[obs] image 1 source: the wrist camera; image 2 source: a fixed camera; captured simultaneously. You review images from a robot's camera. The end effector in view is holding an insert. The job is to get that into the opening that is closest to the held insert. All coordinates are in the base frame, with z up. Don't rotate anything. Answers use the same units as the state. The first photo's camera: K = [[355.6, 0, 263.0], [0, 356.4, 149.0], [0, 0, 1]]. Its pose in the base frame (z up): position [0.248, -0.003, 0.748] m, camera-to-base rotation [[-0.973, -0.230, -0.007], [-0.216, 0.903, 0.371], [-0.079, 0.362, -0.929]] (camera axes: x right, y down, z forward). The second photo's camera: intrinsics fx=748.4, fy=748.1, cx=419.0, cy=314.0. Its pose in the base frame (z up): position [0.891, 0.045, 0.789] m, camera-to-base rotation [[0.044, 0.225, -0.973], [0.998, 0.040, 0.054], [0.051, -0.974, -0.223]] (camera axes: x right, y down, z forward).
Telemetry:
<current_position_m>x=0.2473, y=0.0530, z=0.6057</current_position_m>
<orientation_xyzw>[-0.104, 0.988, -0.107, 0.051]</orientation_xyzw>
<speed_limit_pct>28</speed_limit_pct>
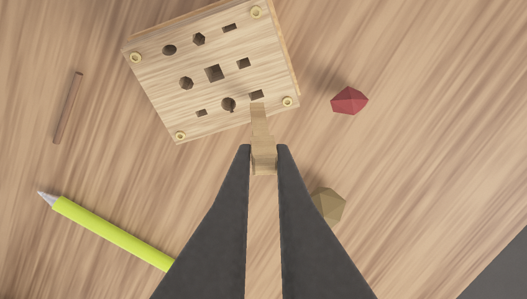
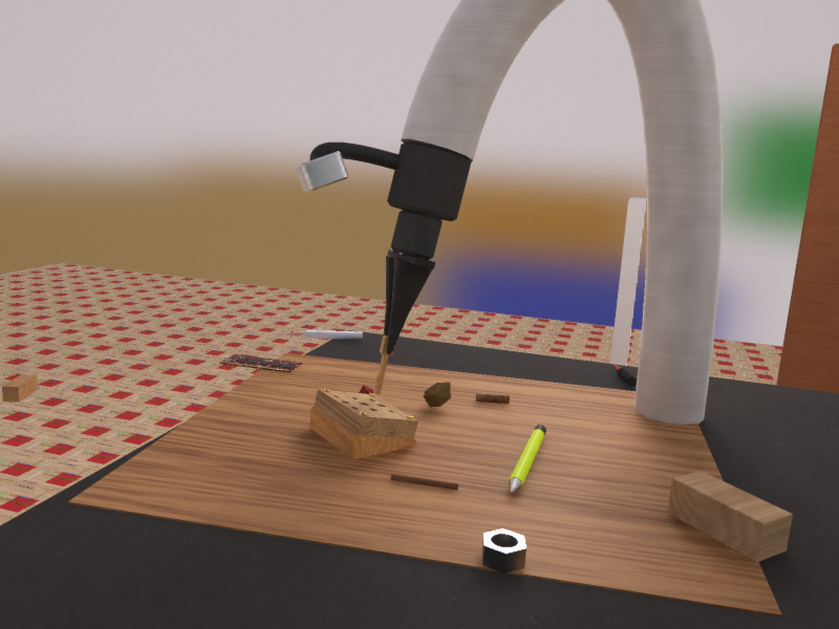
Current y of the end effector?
0.0530 m
